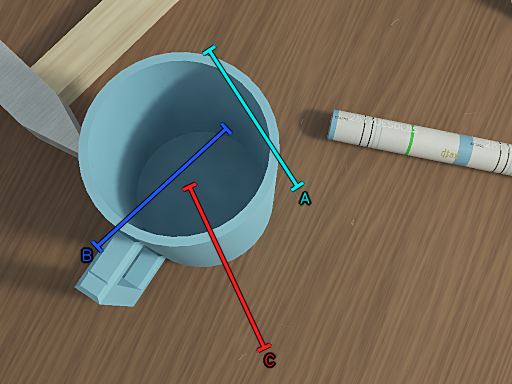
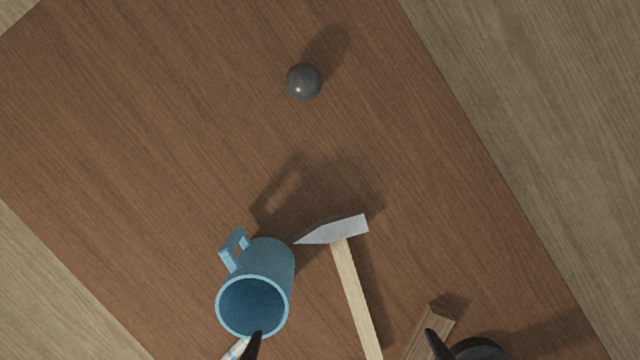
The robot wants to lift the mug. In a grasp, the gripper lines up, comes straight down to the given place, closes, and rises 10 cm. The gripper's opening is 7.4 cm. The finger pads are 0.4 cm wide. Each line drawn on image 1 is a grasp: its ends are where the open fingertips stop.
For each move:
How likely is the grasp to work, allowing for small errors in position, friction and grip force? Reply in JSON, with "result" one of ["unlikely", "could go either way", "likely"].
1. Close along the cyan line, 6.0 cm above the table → {"result": "unlikely"}
